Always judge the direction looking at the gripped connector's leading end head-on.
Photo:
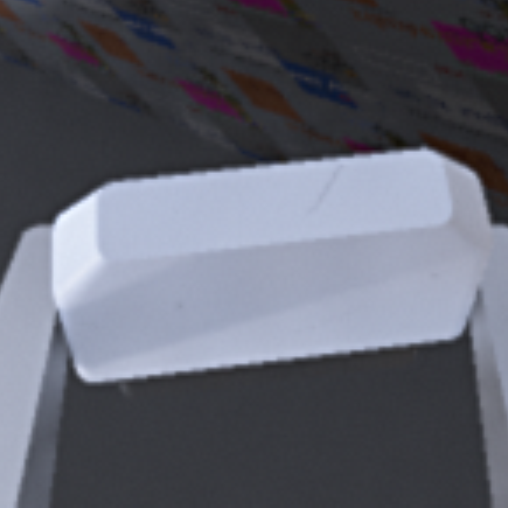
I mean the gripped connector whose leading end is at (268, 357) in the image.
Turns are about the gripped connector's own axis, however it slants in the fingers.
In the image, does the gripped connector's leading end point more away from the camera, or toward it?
away
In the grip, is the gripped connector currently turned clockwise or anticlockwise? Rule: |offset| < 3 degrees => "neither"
clockwise
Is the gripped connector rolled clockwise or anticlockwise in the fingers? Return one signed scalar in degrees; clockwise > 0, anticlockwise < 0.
6
